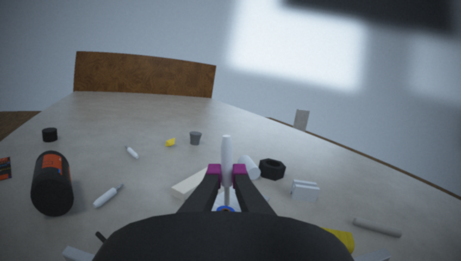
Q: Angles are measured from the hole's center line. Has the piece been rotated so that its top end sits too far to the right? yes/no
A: no
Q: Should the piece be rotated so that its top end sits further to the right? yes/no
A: yes
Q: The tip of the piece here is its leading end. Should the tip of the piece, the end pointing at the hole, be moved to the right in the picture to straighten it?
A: No
